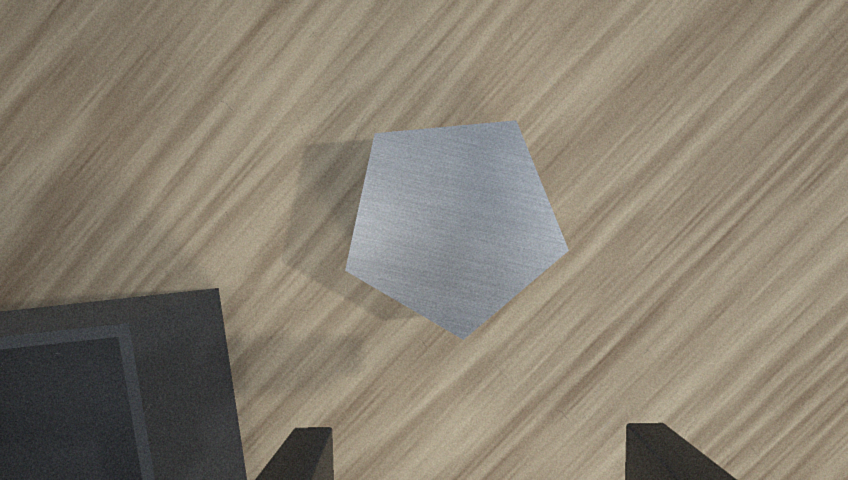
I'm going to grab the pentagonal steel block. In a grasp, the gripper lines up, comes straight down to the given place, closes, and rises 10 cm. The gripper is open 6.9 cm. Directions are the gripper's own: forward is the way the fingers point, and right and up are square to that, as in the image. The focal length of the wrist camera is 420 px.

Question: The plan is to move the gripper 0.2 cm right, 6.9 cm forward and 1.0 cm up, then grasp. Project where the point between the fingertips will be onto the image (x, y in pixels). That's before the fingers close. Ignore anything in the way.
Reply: [461, 331]

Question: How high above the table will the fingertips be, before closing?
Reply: 2.4 cm

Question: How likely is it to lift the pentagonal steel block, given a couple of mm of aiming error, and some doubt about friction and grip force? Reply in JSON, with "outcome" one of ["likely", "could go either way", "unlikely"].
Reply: {"outcome": "unlikely"}
